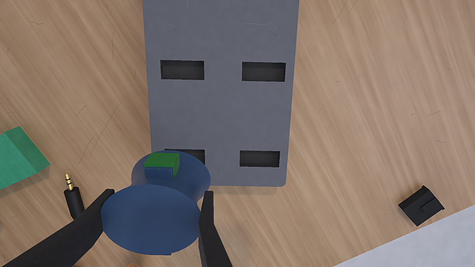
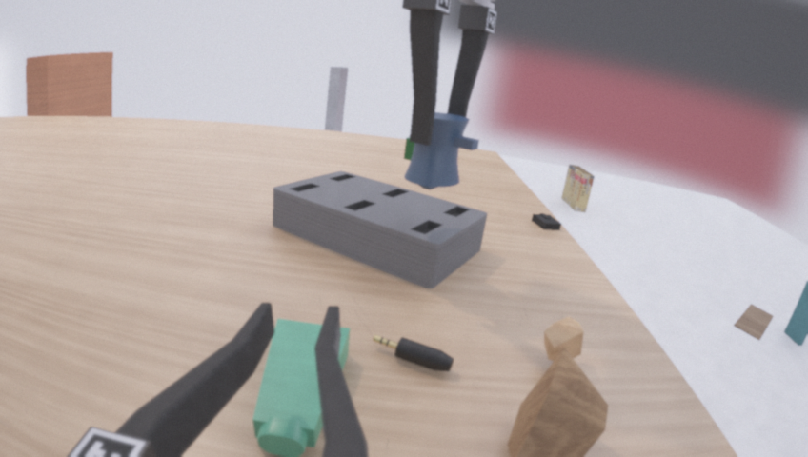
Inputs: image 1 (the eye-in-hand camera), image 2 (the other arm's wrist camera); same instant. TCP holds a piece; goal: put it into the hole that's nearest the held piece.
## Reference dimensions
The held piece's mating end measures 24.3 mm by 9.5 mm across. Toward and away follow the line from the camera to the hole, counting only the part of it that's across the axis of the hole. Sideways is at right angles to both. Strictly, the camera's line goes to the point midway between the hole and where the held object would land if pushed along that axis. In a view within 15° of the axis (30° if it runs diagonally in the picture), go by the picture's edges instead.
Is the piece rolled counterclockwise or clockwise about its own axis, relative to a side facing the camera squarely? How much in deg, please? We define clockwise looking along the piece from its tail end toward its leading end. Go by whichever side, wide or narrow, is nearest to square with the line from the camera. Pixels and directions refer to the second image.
26° clockwise

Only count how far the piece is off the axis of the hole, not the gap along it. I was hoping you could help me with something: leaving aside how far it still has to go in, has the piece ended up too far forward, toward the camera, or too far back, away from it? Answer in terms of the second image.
forward

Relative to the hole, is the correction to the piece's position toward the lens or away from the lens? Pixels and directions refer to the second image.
Away from the lens
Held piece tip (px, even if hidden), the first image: (173, 174)
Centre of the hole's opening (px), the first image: (184, 157)
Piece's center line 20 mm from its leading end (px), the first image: (165, 191)
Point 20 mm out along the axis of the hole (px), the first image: (179, 169)
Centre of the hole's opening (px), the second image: (427, 226)
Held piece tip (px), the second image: (431, 187)
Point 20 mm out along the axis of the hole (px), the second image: (431, 198)
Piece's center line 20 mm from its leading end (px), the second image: (435, 157)
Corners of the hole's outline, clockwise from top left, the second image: (410, 229), (428, 220), (443, 224), (425, 234)
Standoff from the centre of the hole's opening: 28 mm
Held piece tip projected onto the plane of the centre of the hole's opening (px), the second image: (425, 227)
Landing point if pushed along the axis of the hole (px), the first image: (181, 156)
